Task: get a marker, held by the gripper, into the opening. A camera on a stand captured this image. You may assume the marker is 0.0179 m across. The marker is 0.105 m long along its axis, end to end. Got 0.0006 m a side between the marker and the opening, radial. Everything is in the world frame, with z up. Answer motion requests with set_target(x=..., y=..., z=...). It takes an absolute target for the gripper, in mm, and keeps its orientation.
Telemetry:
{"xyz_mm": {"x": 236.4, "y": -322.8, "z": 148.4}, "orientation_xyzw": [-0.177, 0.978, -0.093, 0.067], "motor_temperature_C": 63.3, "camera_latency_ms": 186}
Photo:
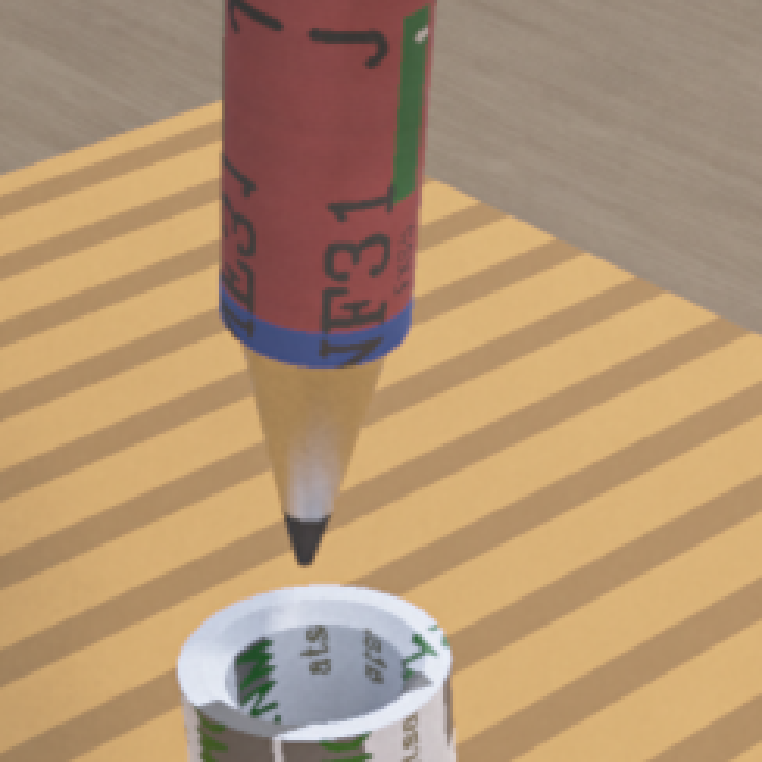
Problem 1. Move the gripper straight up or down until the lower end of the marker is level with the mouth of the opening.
set_target(x=236.4, y=-322.8, z=136.2)
